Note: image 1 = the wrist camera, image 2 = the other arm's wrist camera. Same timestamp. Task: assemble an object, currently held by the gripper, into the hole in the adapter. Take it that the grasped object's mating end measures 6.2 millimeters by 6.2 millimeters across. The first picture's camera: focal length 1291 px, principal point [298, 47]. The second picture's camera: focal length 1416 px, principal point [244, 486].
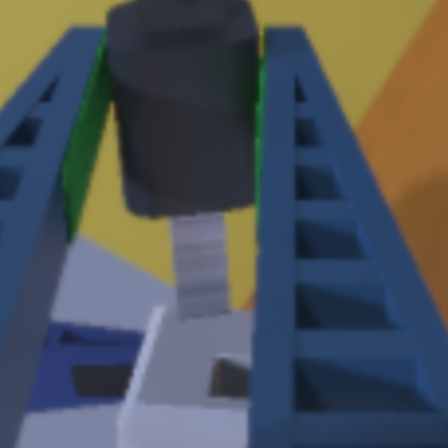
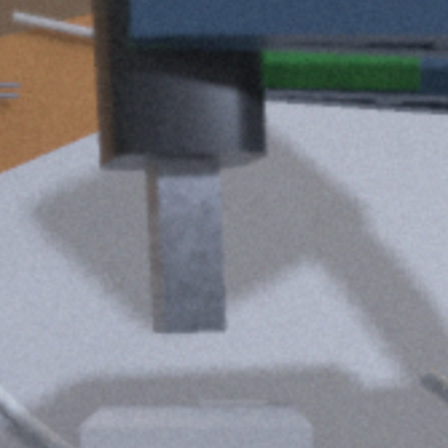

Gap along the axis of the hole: 7.2 mm
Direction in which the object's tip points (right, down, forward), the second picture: [0.04, 0.99, 0.13]
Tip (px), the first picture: [202, 302]
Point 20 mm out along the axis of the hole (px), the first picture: [238, 238]
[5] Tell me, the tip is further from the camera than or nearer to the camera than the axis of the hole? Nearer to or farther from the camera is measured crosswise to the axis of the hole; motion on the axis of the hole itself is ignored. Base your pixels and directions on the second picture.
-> Nearer
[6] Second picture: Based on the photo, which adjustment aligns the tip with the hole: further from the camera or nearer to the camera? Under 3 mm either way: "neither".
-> Further
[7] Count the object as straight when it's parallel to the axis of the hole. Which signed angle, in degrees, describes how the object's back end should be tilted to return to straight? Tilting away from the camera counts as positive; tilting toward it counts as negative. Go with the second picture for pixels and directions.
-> +2.2°
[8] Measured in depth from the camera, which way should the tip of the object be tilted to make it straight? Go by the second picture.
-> Toward the camera
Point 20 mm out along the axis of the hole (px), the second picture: [233, 209]
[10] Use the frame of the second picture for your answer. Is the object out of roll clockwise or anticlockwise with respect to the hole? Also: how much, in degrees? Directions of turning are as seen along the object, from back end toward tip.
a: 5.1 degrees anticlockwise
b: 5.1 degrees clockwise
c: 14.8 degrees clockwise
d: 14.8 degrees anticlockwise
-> d
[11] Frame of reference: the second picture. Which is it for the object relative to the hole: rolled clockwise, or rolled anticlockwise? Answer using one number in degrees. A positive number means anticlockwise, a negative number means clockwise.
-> 14.8
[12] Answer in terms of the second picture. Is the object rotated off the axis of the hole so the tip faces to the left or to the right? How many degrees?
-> Right, 2.3 degrees
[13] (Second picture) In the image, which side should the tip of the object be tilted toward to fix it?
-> Left
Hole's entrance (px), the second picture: [233, 402]
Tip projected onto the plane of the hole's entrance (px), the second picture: [189, 404]
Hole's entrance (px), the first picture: [242, 376]
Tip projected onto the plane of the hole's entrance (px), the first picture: [204, 350]
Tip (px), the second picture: [189, 332]
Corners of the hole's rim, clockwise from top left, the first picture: [217, 355], [274, 359], [268, 398], [208, 394]
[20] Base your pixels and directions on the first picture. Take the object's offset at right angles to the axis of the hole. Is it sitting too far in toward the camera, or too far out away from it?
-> Too far out away from it
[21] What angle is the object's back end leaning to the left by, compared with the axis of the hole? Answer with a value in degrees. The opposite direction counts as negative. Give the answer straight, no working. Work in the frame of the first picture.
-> 1.8
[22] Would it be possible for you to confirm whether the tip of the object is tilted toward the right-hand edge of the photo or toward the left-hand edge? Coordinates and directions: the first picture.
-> It is tilted toward the right-hand edge.
